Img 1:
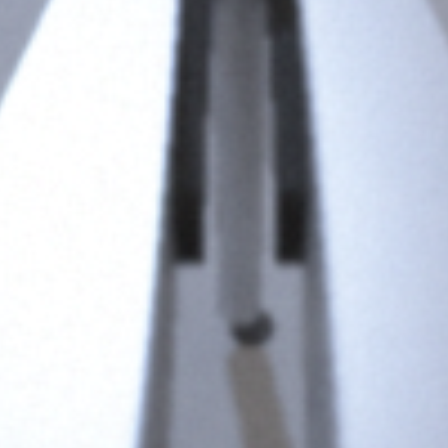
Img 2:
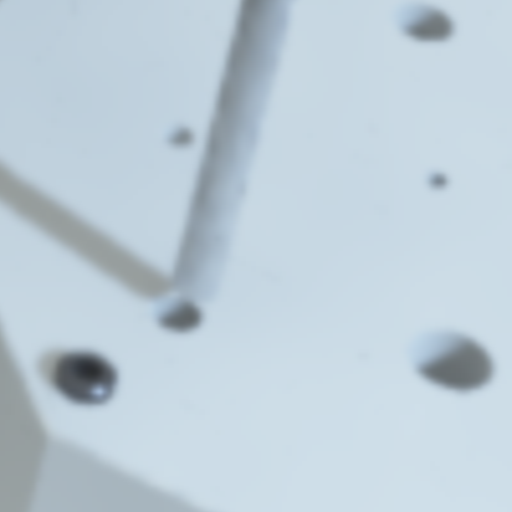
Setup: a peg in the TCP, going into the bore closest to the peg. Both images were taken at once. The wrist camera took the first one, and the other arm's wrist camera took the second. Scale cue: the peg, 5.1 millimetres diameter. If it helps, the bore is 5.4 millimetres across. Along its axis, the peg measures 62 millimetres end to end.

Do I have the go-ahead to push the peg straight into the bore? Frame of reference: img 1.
Not yet. Swing the peg's back end 2 degrees left, pivoting on its leading end. Move the peg 1.3 mm right and 0.5 mm towards the camera. Then push it straight in.
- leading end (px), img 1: (239, 307)
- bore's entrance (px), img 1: (251, 327)
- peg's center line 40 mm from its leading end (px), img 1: (239, 47)
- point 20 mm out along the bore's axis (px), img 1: (247, 219)
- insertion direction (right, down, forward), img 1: [0.13, 0.77, 0.63]
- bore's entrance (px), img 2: (175, 312)
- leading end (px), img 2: (195, 286)
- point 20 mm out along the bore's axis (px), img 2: (216, 168)
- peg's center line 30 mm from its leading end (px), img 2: (251, 67)
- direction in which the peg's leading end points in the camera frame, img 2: [-0.12, 0.77, 0.63]
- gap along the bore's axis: 3.6 mm
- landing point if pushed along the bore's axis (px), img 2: (188, 311)
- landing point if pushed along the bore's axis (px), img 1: (240, 324)
